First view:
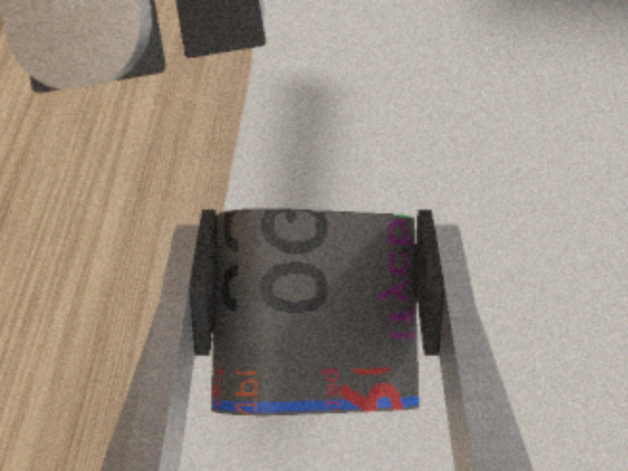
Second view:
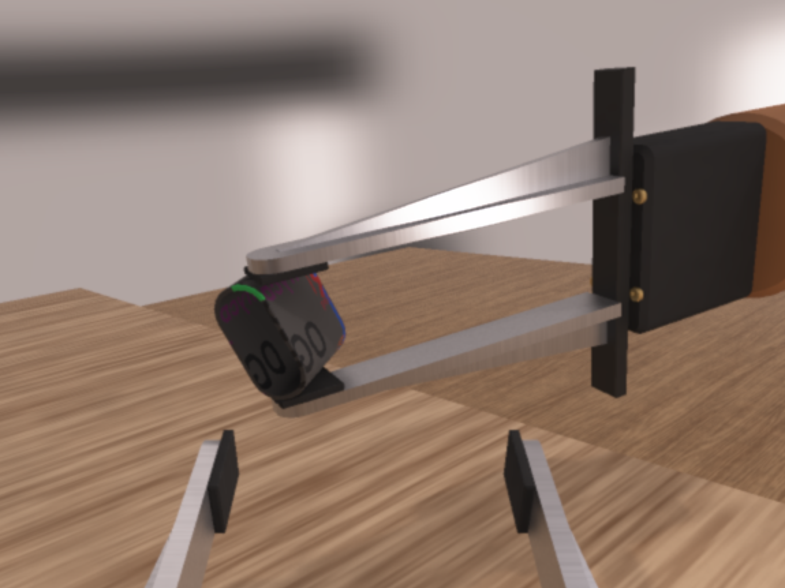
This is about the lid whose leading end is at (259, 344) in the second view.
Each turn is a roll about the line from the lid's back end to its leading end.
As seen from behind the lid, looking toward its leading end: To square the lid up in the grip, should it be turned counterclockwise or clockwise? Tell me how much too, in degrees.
23° counterclockwise

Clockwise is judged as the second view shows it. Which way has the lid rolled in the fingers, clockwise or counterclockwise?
counterclockwise
